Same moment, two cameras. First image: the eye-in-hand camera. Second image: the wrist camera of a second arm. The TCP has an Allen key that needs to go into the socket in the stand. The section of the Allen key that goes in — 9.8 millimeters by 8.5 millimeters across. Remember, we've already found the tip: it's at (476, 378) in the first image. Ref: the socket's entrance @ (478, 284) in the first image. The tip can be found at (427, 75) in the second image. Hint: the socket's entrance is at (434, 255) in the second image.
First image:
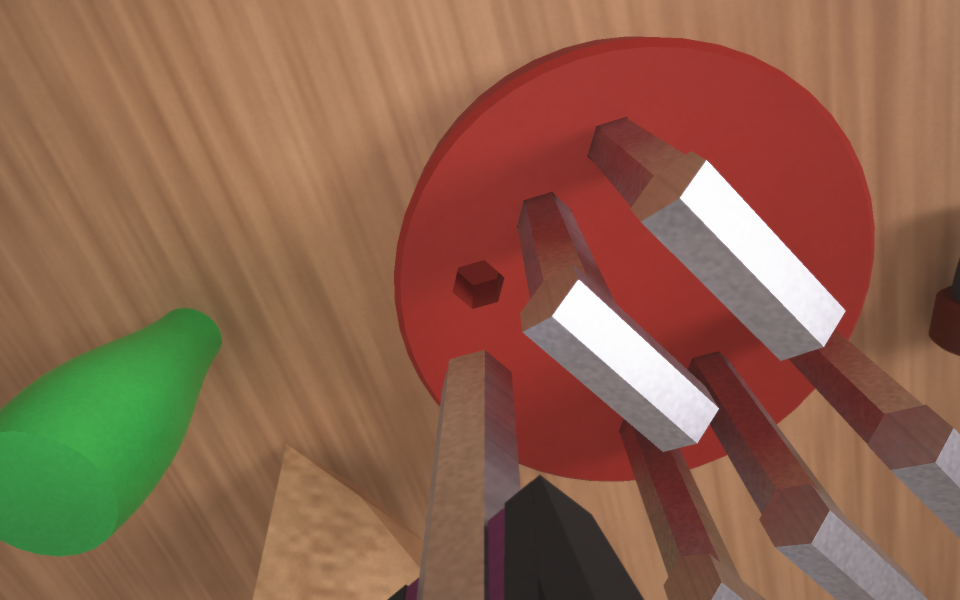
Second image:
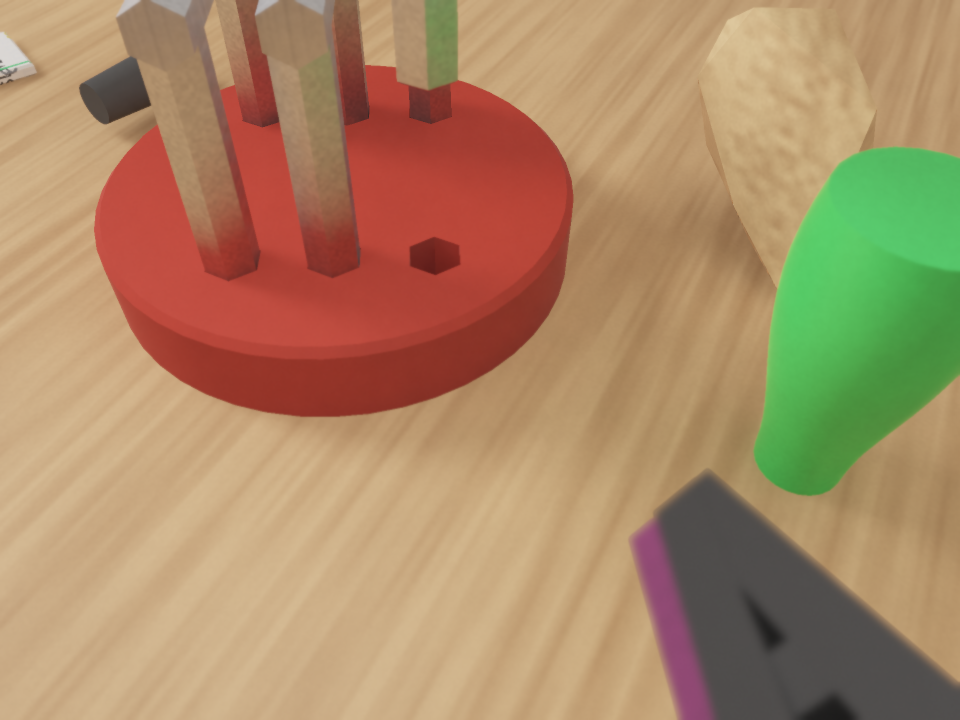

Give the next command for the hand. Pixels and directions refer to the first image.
It's lined up and straight, so guide it straight in.
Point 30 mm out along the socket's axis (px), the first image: (476, 366)
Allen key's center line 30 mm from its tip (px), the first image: (472, 551)
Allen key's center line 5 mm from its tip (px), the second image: (426, 41)
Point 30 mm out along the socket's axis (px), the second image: (428, 97)
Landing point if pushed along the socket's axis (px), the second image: (434, 255)
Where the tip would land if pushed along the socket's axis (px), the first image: (478, 284)
